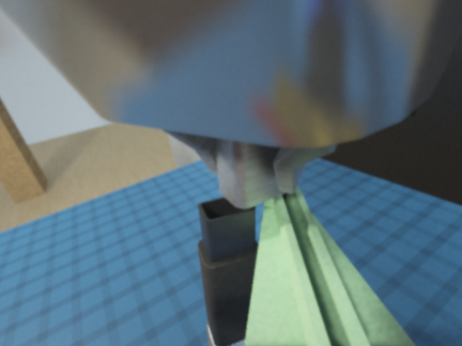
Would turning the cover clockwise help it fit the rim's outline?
Yes.

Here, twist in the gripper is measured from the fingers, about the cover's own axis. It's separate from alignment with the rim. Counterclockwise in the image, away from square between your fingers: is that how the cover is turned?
No

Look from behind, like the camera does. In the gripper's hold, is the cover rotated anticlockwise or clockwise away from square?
It's rotated clockwise by 27 degrees.

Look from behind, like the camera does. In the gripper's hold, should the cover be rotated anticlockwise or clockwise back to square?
It should be rotated anticlockwise by 27 degrees.

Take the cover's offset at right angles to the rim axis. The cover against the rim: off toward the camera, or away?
away

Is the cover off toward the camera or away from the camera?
away from the camera

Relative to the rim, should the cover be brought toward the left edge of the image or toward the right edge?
It should be brought toward the left edge.

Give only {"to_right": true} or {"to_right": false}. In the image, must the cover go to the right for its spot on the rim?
{"to_right": false}
